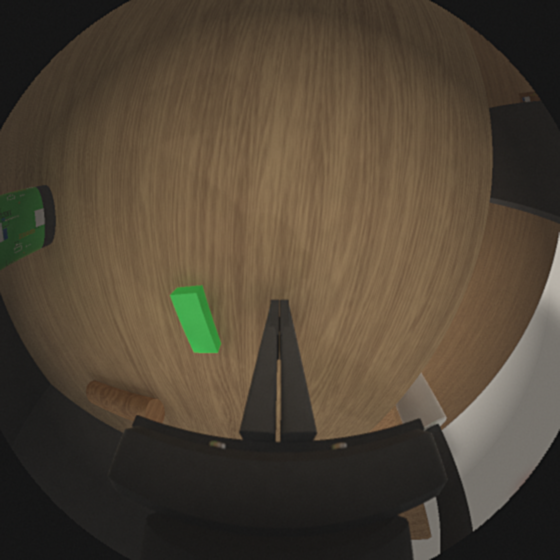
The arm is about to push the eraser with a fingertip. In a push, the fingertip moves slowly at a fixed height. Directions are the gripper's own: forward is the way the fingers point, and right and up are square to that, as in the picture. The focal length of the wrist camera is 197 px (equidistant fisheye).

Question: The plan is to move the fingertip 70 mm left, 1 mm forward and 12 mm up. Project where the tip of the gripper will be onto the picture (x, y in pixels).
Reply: (173, 292)

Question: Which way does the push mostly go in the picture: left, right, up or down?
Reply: left

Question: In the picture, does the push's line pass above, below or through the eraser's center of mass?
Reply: Above it

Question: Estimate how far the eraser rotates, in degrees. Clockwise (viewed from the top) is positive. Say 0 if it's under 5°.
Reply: -46

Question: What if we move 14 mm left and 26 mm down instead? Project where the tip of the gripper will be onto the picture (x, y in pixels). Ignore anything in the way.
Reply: (259, 341)
